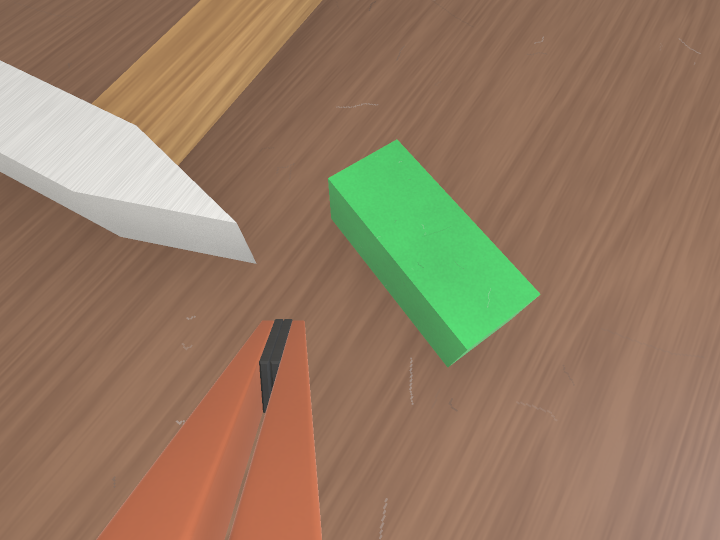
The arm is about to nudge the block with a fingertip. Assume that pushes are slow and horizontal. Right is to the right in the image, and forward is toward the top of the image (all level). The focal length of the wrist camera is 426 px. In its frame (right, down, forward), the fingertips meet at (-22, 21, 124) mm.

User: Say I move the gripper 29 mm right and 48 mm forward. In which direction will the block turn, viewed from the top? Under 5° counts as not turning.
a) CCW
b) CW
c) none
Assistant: b

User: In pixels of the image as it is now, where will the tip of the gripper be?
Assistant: (381, 201)

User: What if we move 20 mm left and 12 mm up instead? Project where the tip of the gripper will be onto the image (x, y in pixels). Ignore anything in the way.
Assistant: (203, 330)

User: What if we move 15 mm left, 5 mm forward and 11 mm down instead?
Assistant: (245, 335)

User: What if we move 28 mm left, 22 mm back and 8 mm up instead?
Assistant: (161, 418)

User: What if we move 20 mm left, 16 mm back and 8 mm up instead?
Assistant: (199, 393)
